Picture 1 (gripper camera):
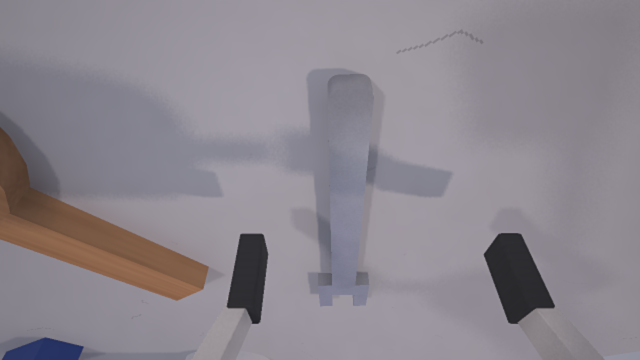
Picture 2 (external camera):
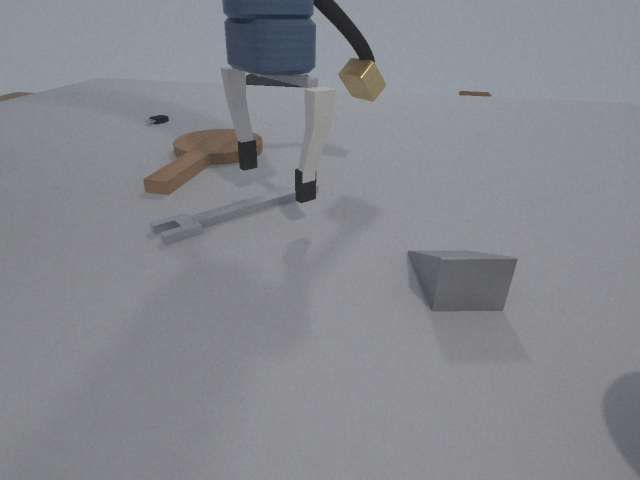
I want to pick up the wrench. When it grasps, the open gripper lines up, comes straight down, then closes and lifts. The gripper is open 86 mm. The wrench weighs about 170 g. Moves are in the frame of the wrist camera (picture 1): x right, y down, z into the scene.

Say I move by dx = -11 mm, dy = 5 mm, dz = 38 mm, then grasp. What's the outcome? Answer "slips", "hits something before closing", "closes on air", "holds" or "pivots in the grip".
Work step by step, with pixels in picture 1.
Open fingertips: (256, 239) and (429, 239)
Their height above the table: 5 mm
Way in: clear.
The fingers overlap it by 3 mm from their tips.
Width at the pads: 13 mm
Once gripped, the pads press on it head-on.
Weight: about 170 g
Center of mass: (344, 240), 2 mm horizontally from the middle of where it's gripped
The pads can hold that.
Answer: holds

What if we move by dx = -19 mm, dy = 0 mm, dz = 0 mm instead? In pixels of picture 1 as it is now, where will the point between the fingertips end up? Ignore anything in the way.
(328, 244)

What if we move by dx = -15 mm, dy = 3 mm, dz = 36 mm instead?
(334, 235)

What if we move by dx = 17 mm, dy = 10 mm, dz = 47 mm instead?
(395, 246)

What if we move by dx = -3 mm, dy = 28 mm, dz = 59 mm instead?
(354, 273)
